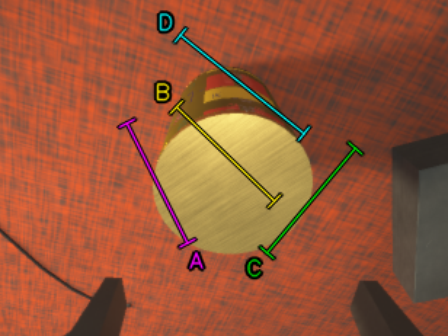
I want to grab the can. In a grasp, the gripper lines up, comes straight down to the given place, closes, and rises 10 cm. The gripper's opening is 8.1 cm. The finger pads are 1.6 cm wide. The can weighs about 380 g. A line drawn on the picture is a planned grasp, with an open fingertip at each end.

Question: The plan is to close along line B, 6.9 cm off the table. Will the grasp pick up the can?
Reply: Yes
